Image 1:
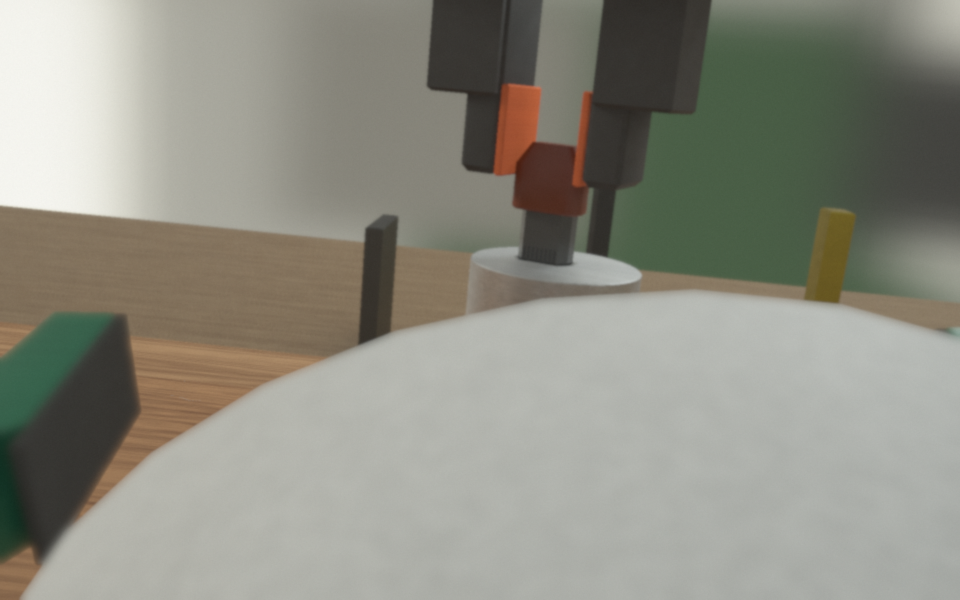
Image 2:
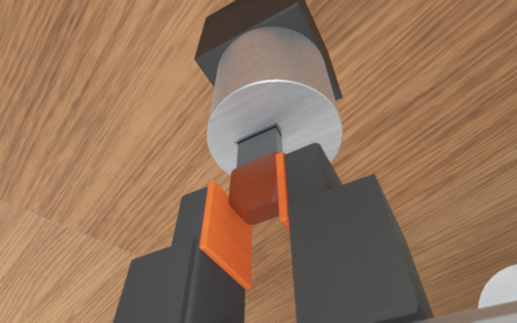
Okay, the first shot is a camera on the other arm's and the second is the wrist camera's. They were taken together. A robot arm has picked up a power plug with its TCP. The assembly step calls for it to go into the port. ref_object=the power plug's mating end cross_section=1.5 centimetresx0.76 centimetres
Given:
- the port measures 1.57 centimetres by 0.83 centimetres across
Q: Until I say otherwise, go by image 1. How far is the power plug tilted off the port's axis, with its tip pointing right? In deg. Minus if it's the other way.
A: 0
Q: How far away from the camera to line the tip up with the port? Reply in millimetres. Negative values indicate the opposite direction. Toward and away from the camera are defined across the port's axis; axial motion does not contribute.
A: 0.2
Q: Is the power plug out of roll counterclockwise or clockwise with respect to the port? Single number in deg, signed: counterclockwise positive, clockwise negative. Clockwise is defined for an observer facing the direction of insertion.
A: 0
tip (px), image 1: x=543, y=260
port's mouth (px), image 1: x=543, y=260
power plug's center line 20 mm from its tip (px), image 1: x=550, y=189
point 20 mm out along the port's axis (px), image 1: x=551, y=189
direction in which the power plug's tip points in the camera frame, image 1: [-0.09, 0.97, 0.24]
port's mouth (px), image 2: x=261, y=142
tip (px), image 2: x=261, y=143
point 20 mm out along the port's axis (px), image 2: x=261, y=182
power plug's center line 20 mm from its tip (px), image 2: x=262, y=183
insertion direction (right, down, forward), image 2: [0.01, -0.66, 0.75]
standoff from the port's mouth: 0.2 mm
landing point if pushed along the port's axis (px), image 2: x=261, y=142
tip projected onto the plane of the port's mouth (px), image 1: x=543, y=260
